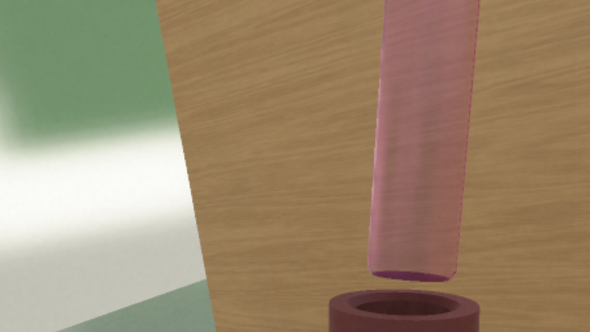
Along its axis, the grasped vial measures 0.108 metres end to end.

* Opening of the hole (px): (402, 302)
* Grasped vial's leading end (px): (410, 276)
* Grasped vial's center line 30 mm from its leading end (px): (429, 33)
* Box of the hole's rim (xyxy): [354, 293, 451, 313]
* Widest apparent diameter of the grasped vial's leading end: 80 px
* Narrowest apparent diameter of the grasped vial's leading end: 9 px
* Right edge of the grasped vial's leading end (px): (451, 279)
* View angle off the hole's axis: 78 degrees
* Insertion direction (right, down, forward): [0.02, 0.99, 0.16]
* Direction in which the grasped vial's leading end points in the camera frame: [-0.04, 0.99, 0.12]
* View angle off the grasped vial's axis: 83 degrees
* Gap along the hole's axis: 3 mm
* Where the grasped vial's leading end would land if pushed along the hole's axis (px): (410, 299)
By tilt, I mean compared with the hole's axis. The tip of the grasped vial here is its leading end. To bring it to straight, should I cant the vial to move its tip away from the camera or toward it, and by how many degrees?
Tip away from the camera, 3°
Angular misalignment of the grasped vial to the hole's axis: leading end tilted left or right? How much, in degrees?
Left, 3 degrees
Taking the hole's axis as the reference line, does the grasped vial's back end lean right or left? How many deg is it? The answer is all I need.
Right, 3 degrees
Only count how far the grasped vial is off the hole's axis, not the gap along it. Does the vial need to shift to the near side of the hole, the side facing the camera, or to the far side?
near
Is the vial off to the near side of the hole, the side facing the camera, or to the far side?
far
